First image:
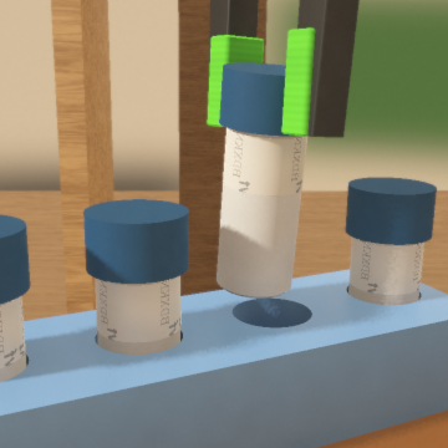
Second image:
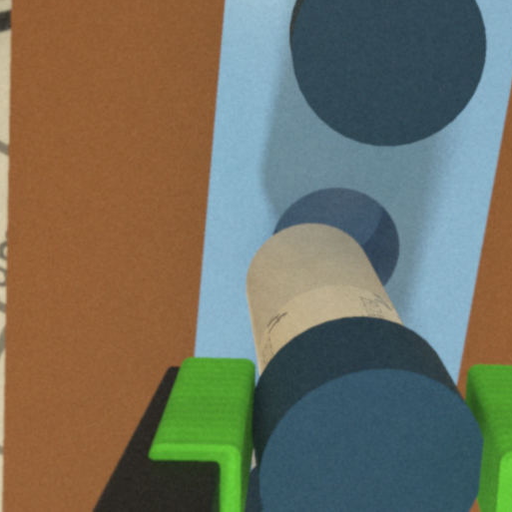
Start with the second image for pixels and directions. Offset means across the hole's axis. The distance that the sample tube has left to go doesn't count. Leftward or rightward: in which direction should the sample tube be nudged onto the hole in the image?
Rightward
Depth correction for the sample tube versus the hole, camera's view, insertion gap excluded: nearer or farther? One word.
nearer
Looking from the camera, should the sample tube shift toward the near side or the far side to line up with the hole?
Near side
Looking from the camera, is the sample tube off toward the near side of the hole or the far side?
Far side
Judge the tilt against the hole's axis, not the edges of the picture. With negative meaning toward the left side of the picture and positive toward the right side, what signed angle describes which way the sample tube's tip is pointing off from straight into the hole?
-5°
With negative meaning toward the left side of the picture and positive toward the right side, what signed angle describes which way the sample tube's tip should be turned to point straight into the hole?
+5°
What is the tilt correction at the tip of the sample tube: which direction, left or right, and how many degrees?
Right, 5°
